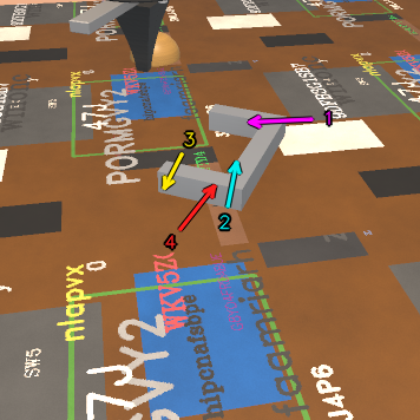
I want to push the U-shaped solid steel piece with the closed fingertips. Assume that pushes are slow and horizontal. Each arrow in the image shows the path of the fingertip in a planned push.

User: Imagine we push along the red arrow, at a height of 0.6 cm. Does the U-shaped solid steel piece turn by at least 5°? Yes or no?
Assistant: No
